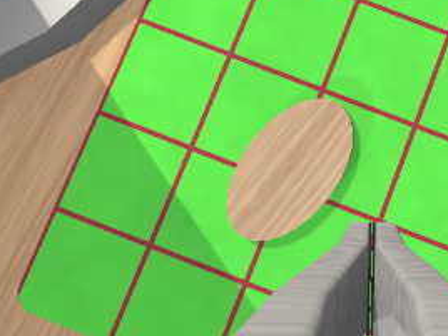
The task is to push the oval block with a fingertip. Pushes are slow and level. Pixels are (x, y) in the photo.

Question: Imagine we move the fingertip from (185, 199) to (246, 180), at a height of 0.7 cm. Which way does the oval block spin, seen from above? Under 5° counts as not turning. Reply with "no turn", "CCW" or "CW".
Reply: no turn
